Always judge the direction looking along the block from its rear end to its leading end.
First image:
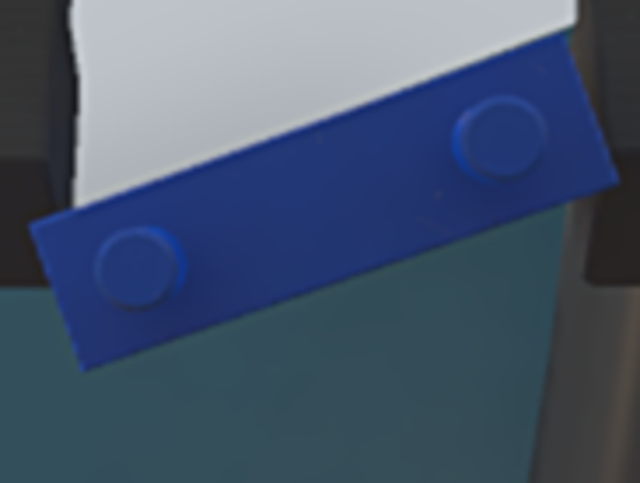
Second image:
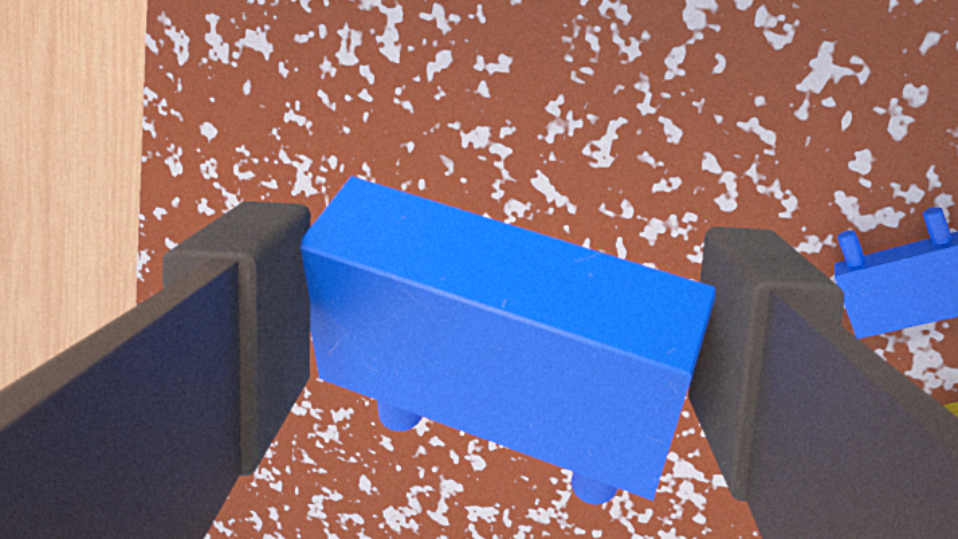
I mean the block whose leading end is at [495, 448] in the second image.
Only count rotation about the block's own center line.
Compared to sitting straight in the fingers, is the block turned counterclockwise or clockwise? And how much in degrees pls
Clockwise, 19°

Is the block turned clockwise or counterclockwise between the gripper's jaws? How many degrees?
Clockwise, 19°
